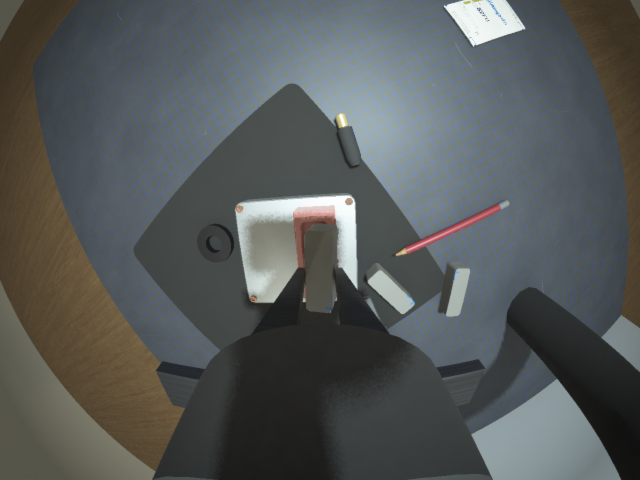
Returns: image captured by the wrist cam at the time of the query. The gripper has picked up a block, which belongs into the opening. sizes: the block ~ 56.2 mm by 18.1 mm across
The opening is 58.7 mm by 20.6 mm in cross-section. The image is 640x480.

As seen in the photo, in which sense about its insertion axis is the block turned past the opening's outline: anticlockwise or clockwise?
clockwise

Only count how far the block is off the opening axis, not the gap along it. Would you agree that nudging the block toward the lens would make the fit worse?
Yes

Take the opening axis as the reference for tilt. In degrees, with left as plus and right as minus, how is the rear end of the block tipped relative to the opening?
+9°

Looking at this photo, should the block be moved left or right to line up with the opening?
It should be moved left.
